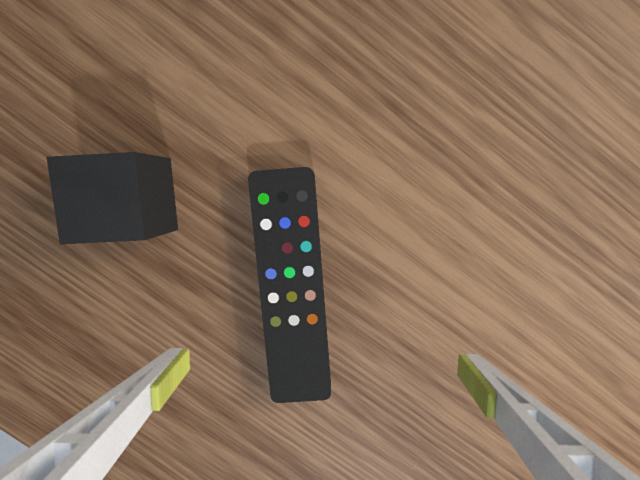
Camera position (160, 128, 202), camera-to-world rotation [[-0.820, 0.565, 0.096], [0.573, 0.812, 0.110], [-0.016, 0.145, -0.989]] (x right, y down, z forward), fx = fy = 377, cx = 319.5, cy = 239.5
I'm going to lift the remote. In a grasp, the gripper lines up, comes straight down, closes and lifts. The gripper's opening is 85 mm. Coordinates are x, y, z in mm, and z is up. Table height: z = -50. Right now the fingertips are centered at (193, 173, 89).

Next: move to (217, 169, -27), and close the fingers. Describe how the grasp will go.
The fingers miss it, and close on air.

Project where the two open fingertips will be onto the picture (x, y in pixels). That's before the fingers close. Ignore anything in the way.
(221, 290) and (356, 293)
